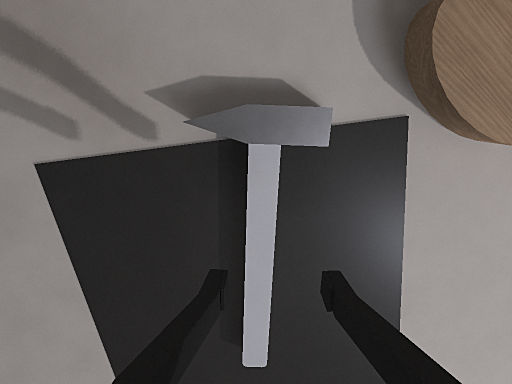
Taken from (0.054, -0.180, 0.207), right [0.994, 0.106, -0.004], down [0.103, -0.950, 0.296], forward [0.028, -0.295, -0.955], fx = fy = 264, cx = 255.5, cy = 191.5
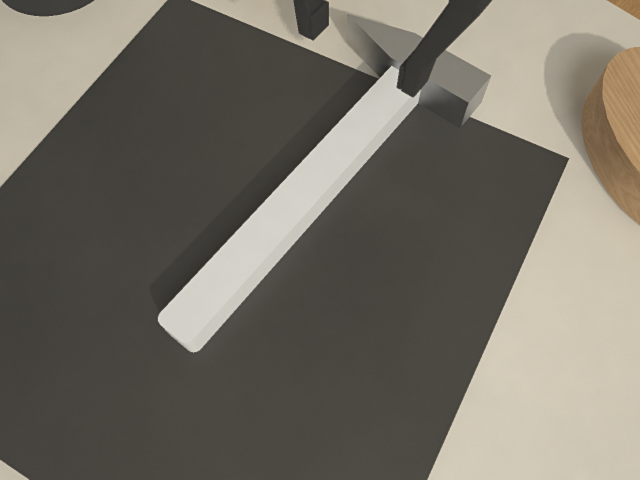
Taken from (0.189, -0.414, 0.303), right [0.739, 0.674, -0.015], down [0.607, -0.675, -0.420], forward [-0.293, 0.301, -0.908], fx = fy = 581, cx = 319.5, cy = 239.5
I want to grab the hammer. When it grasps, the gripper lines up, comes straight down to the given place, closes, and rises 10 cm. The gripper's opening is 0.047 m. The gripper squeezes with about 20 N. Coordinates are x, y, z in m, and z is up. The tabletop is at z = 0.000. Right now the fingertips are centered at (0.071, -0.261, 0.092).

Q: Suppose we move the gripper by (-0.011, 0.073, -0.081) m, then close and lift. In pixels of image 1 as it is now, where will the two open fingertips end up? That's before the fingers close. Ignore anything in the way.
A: (232, 123) and (297, 124)

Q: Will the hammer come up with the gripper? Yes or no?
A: No

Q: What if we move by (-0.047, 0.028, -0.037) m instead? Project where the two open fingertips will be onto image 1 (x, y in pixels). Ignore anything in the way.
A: (161, 196) and (238, 197)

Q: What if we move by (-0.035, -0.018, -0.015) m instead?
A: (169, 285) and (250, 286)

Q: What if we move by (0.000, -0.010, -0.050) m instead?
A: (234, 248) and (301, 249)

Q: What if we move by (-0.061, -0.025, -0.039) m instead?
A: (140, 267) and (210, 268)
